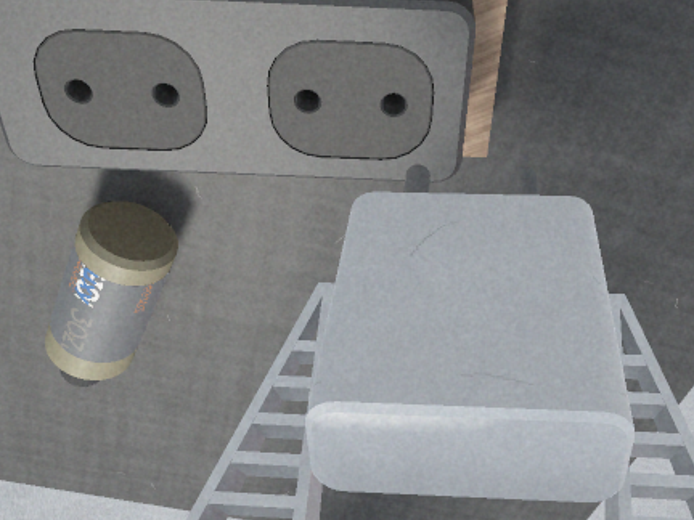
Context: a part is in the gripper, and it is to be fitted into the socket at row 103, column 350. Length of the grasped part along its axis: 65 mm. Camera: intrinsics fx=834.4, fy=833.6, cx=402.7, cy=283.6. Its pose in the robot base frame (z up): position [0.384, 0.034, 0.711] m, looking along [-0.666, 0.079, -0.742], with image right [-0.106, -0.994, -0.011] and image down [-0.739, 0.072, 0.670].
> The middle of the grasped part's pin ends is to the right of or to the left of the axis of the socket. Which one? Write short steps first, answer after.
Tip at (470, 174), socket at (350, 103)
Gap along the axis ≈ 38.6 mm
Pushed straight in, it lands at (461, 71)
Its miss has a component of 110.6 px to the right
Scale that way ≈ 4.6 px/mm
Offset = 110.6 / 4.6 = 24.0 mm
Answer: right
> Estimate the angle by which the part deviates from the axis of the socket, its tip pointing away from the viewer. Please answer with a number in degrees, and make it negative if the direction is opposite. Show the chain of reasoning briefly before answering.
If it were straight, the part would be seen about 35° from end-on
It's seen about 31° from end-on
Its rear end leans 35 - 31 = 4° toward the viewer, so its tip points away from the viewer
Answer: 4
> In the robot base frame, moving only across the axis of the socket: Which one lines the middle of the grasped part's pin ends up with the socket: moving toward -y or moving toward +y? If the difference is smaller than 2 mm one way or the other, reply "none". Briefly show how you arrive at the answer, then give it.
Move to the right ≈ -24.1 mm, along [-0.12, -0.99, 0.00]
Move away from the viewer ≈ 8.2 mm, along [-0.99, 0.12, 0.00]
y: -24.1 × -0.99 + 8.2 × 0.12 = 24.8 mm
Answer: +y
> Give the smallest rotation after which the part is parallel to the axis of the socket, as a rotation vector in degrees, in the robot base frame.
[3, -4, 0]
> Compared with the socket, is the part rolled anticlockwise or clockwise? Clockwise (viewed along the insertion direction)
anticlockwise
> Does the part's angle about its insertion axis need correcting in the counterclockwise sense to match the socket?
No.
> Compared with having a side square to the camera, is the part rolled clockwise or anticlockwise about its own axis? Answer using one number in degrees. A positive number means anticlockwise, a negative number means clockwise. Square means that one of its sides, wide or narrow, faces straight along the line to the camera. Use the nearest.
-1
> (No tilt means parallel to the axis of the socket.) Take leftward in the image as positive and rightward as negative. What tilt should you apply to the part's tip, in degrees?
4°
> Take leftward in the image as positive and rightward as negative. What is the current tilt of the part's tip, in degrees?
-4°
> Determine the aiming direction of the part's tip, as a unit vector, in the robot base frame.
[-0.07, -0.05, -1.00]
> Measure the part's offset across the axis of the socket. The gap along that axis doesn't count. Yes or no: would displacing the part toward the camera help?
No
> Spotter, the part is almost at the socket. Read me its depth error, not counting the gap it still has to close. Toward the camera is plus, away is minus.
+8.2 mm
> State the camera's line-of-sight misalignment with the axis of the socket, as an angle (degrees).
30 degrees
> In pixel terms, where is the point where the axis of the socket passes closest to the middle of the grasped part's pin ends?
(338, 208)
